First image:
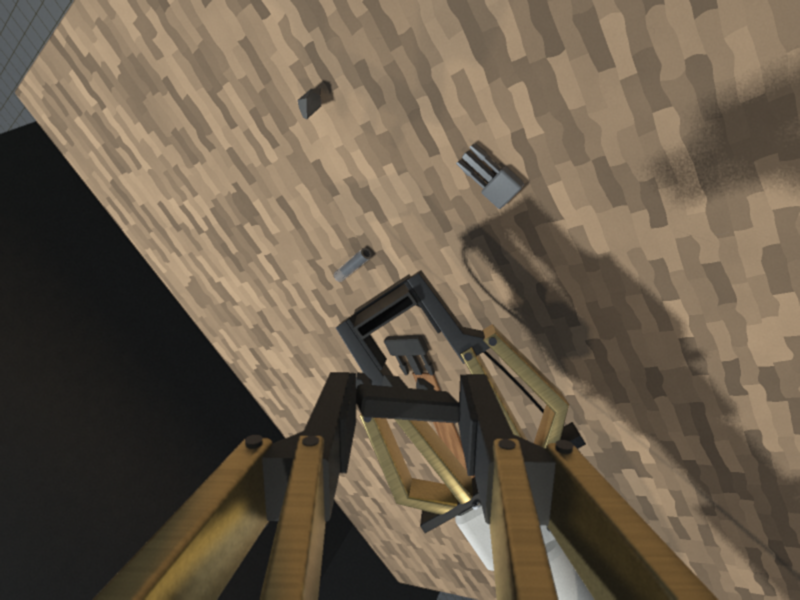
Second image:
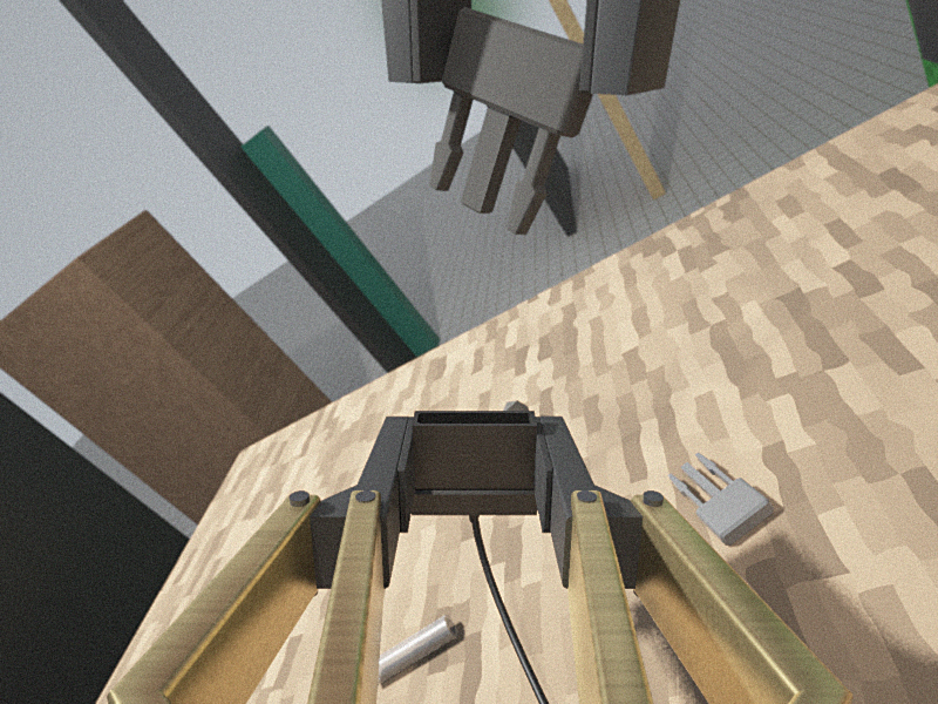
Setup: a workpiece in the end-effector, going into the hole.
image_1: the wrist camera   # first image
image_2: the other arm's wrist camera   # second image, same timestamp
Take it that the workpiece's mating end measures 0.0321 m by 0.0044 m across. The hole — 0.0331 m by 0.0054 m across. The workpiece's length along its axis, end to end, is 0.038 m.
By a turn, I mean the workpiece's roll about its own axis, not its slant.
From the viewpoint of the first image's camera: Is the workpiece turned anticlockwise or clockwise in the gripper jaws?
Clockwise
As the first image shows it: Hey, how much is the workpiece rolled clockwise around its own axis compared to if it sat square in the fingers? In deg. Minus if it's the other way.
7.9
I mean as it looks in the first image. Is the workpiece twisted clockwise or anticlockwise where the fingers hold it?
Clockwise
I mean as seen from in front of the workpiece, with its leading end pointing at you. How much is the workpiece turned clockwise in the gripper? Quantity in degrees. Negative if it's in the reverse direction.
-7.9
